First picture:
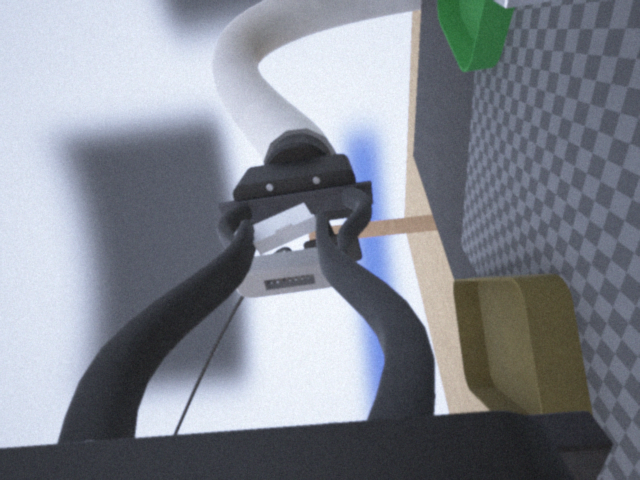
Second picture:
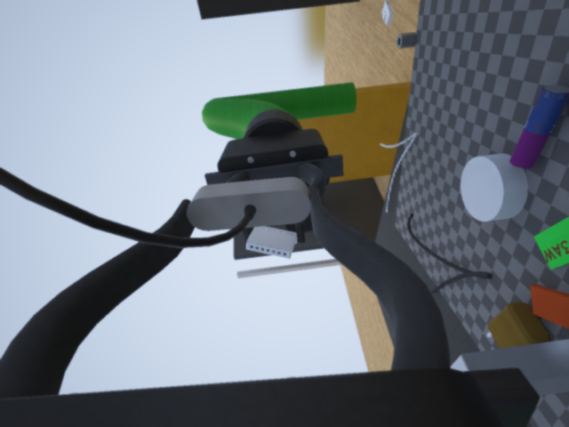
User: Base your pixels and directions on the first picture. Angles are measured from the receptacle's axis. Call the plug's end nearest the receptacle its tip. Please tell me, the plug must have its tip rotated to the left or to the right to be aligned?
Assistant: To the right.
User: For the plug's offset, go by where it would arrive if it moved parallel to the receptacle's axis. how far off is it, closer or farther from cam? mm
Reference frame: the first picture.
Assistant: closer, 32.8 mm
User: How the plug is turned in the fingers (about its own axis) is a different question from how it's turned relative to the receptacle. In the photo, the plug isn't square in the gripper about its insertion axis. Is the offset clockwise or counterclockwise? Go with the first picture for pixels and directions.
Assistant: Counterclockwise
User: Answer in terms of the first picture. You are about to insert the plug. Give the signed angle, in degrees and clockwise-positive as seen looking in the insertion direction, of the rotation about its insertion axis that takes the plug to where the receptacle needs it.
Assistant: +11°
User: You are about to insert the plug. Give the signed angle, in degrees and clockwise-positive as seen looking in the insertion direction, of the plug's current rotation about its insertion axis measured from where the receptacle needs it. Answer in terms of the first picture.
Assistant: -11°
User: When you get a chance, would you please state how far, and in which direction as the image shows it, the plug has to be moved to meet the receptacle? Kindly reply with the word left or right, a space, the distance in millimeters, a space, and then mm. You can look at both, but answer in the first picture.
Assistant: right 8.6 mm
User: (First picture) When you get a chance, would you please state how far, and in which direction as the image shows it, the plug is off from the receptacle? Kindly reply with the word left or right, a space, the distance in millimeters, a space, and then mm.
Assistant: left 8.6 mm
